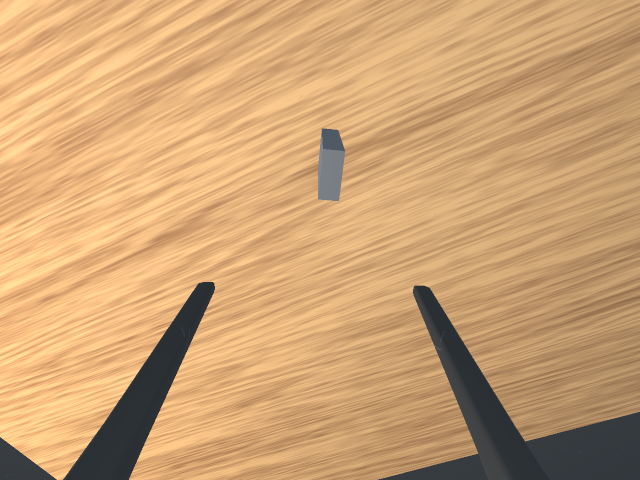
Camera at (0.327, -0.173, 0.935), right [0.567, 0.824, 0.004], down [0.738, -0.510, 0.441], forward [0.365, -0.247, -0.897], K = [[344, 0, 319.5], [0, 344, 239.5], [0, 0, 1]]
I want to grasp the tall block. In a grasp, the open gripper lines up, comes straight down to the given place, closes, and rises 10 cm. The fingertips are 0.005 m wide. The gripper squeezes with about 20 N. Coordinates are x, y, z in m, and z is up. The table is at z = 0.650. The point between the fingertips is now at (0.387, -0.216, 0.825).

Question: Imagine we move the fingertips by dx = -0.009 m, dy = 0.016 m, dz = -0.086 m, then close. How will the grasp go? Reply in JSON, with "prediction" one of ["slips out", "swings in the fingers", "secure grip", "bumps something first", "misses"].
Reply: {"prediction": "misses"}

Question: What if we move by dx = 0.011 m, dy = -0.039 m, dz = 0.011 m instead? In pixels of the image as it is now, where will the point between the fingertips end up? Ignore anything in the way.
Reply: (248, 371)

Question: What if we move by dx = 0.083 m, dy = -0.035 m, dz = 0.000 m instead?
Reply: (352, 435)

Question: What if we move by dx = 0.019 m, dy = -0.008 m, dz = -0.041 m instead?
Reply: (322, 275)

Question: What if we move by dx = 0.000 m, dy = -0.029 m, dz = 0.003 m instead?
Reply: (254, 326)
